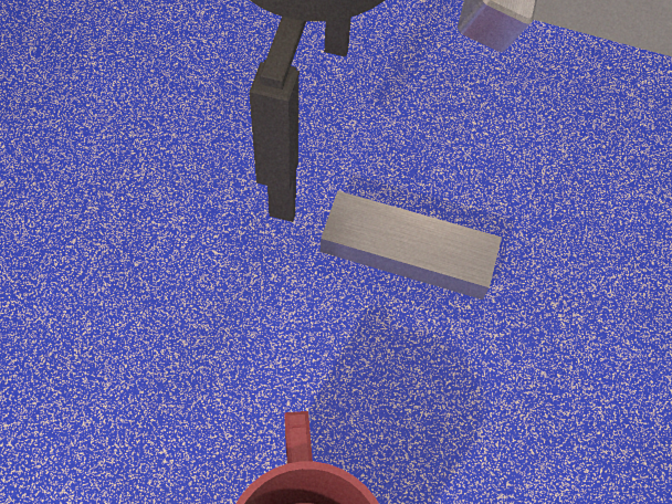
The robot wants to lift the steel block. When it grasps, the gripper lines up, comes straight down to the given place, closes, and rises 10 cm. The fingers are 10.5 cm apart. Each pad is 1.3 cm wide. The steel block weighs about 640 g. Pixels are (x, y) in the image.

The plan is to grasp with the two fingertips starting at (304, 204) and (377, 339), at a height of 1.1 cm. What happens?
It slips out as the fingers close.
